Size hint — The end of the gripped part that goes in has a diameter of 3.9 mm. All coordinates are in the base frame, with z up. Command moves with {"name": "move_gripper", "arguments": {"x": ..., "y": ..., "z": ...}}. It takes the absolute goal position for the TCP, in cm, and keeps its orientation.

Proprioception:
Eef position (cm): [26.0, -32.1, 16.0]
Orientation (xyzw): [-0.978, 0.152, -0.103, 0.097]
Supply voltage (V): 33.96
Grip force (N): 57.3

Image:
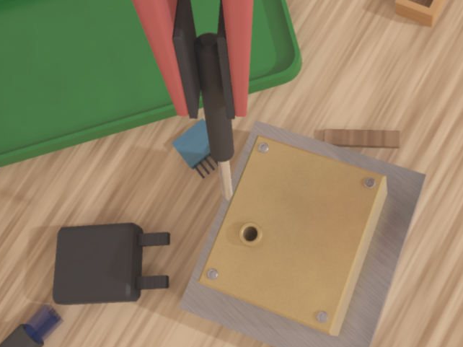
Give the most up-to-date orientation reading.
[-0.978, 0.152, -0.103, 0.097]
